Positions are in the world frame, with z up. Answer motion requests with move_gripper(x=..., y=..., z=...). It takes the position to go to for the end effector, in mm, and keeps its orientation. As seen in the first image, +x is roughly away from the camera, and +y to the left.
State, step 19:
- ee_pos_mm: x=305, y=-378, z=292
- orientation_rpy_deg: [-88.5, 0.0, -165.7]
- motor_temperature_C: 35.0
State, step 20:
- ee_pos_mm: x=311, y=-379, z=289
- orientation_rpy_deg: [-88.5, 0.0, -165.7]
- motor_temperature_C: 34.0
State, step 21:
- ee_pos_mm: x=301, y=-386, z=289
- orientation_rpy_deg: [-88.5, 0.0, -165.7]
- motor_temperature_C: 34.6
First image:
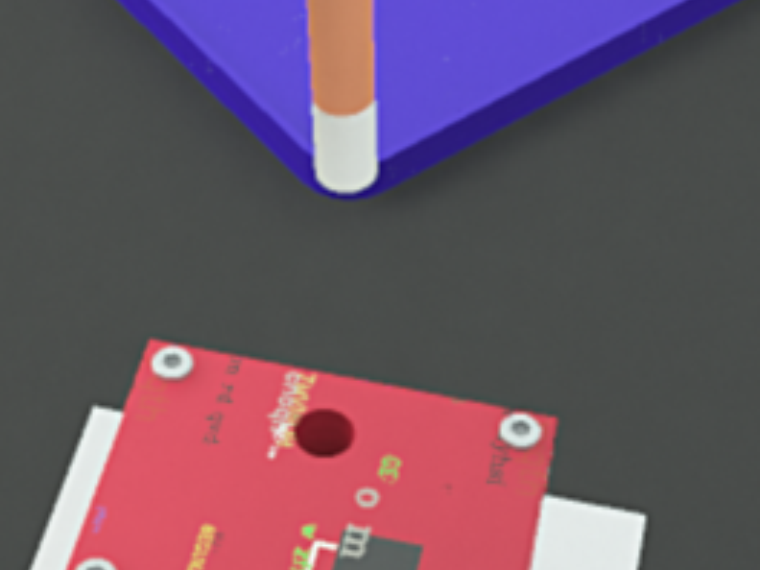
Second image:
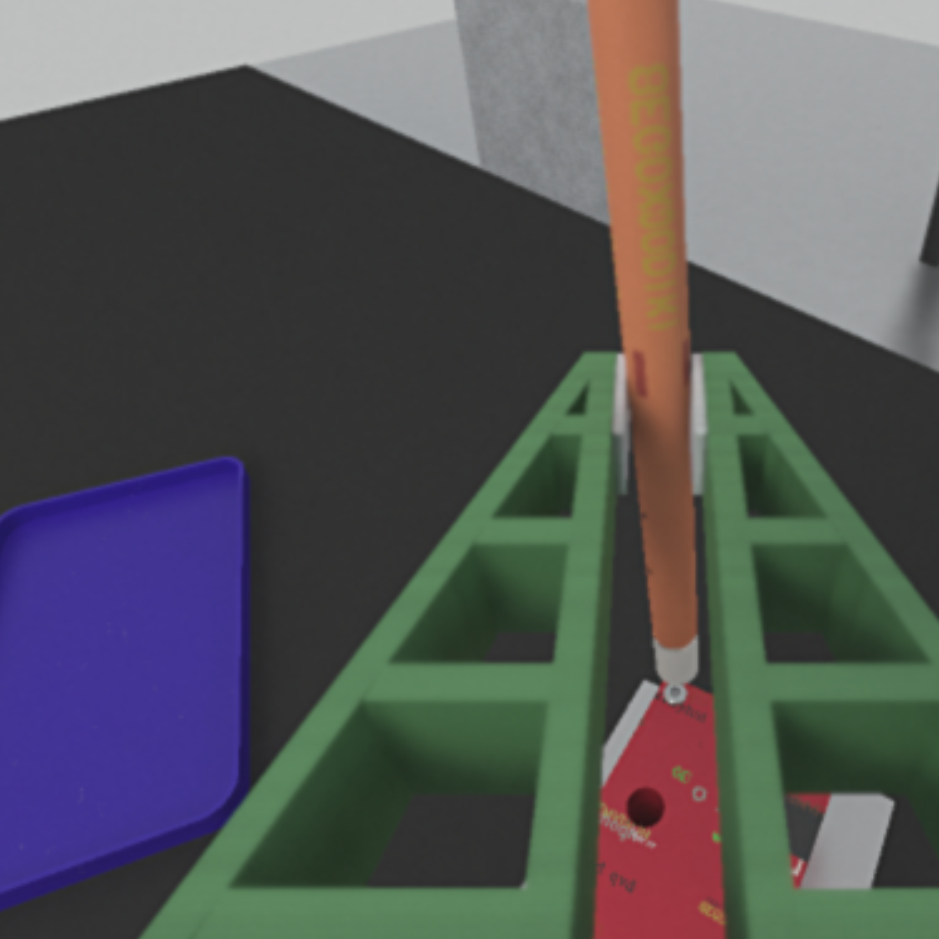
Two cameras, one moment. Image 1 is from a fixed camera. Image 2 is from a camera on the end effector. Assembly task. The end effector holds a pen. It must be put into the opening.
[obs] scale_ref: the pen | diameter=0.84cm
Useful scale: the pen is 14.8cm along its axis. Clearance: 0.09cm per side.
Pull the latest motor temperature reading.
34.6 C
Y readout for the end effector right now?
-386 mm
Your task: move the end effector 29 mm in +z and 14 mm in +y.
move_gripper(x=301, y=-372, z=318)
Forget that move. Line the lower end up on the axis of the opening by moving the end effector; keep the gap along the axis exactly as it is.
move_gripper(x=308, y=-384, z=289)
